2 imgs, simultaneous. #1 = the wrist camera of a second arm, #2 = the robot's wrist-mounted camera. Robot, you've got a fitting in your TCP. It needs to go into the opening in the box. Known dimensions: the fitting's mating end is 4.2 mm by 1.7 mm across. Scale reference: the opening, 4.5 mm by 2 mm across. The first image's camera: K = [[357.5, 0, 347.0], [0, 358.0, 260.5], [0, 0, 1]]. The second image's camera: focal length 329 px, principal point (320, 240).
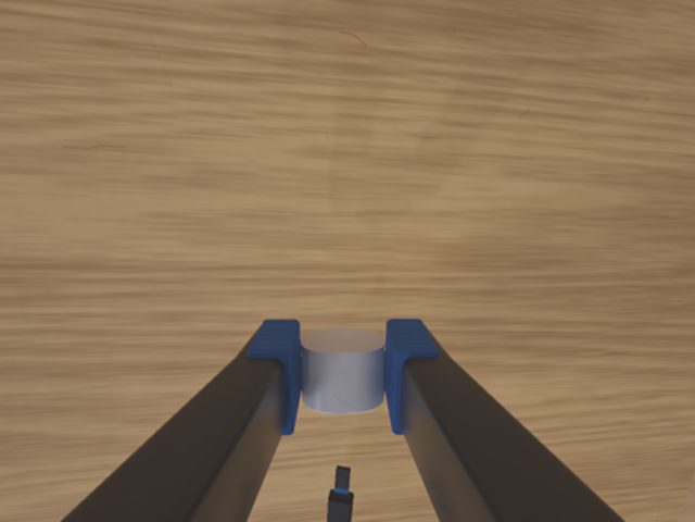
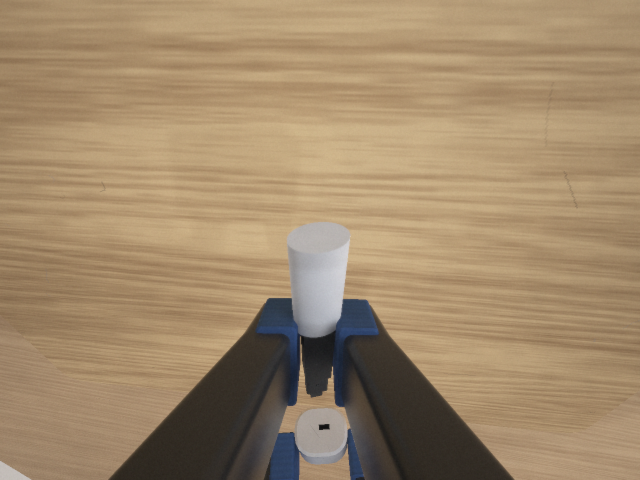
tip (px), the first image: (343, 468)
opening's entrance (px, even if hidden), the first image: (337, 395)
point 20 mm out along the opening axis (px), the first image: (337, 463)
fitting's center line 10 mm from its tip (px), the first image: (340, 499)
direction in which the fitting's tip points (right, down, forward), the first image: [0.07, -0.99, -0.12]
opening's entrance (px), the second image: (324, 426)
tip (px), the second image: (316, 394)
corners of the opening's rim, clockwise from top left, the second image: (318, 424), (329, 423), (329, 429), (318, 430)
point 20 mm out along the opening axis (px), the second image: (321, 411)
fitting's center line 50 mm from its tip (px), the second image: (317, 327)
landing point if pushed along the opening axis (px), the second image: (319, 414)
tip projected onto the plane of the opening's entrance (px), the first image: (343, 386)
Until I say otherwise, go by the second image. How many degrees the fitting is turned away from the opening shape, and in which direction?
9° counterclockwise
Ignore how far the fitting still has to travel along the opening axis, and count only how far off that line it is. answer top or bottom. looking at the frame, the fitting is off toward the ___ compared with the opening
top
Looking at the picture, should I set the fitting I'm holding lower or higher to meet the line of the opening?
lower
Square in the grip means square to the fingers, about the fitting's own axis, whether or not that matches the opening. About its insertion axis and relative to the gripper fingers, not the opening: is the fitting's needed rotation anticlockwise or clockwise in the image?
clockwise
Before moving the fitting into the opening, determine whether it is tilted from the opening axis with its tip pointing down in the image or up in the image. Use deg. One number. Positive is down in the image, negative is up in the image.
-1
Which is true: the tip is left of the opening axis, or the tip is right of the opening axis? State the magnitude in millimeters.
left, 1.8 mm
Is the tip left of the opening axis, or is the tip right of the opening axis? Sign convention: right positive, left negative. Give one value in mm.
-1.8
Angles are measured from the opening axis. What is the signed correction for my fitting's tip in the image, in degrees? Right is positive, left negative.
4°
